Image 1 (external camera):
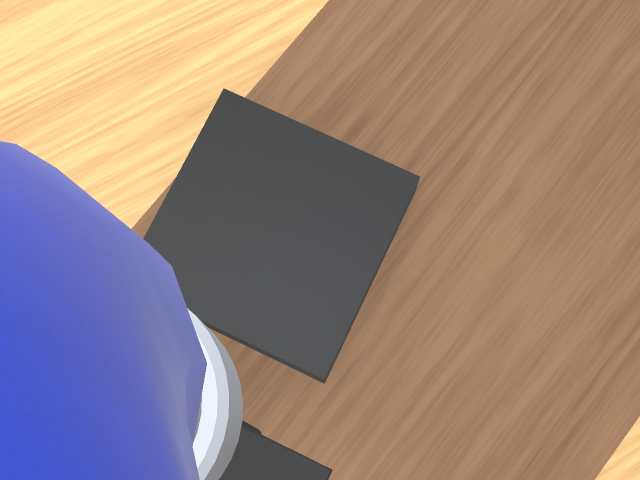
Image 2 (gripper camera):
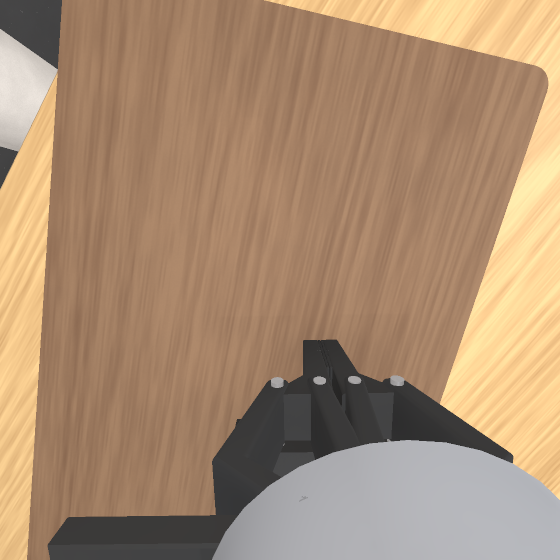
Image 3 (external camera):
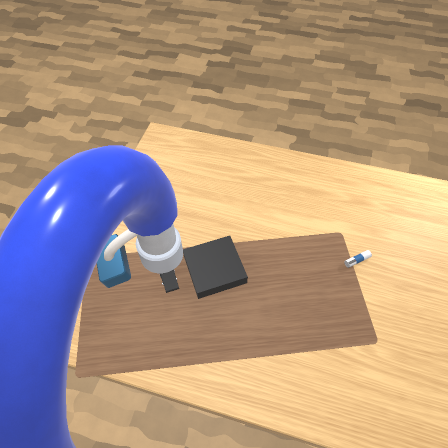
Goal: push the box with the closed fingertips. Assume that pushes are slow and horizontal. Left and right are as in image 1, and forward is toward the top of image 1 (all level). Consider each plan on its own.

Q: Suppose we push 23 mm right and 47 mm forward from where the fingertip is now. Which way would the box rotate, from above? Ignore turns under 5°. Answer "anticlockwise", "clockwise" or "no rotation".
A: no rotation

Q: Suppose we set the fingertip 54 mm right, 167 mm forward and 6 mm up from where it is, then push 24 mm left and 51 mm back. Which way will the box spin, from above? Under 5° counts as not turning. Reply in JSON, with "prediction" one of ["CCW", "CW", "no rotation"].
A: {"prediction": "CCW"}

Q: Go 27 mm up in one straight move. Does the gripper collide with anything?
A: No.
